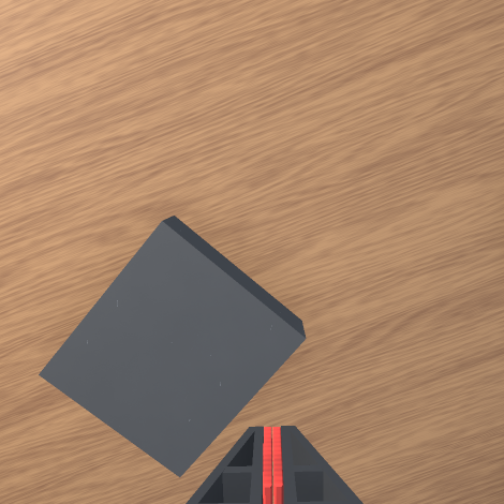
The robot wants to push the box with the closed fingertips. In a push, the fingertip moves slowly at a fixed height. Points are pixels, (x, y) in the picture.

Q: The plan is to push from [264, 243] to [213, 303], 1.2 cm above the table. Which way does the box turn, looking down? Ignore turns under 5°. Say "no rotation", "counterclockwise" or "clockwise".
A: no rotation
